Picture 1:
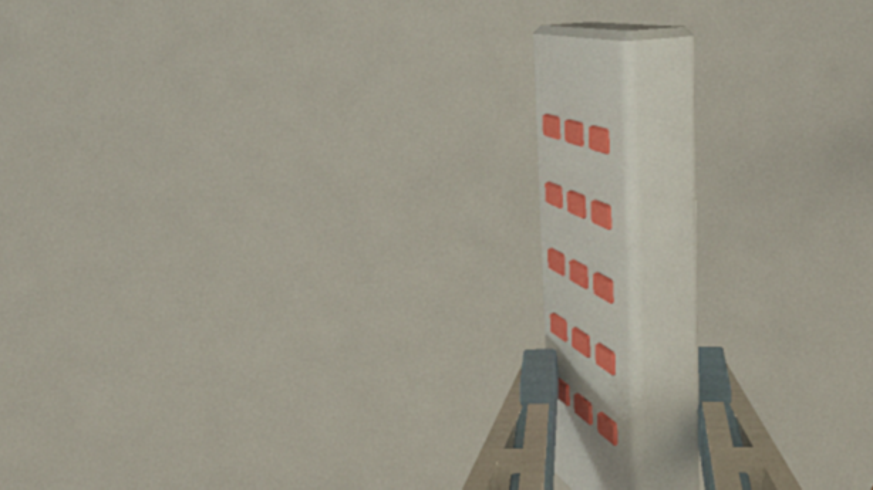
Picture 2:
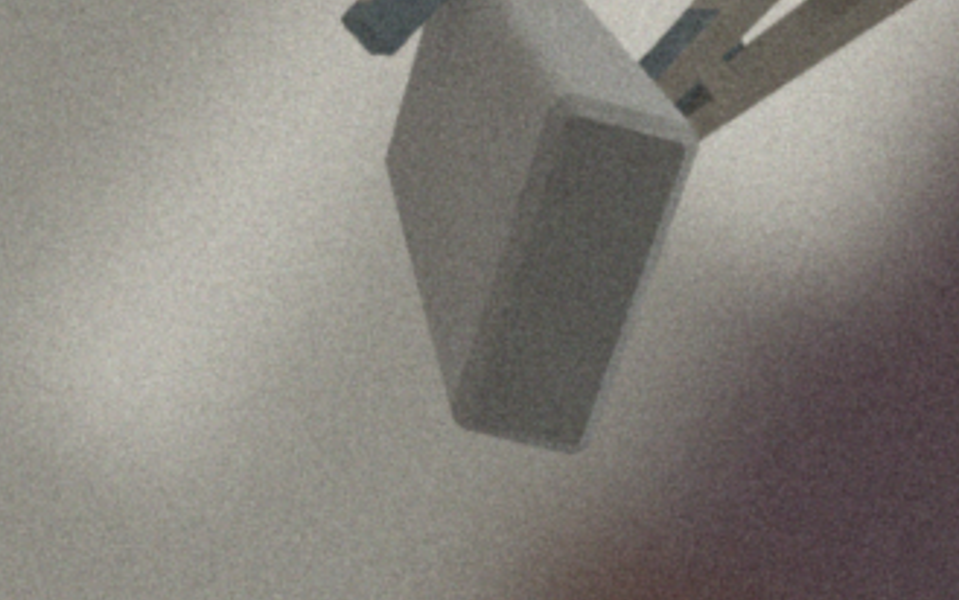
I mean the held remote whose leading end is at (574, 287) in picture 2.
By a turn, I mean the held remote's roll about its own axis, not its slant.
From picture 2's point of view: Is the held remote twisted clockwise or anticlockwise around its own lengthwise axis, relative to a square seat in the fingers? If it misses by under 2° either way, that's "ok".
Anticlockwise
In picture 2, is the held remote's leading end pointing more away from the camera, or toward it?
Toward
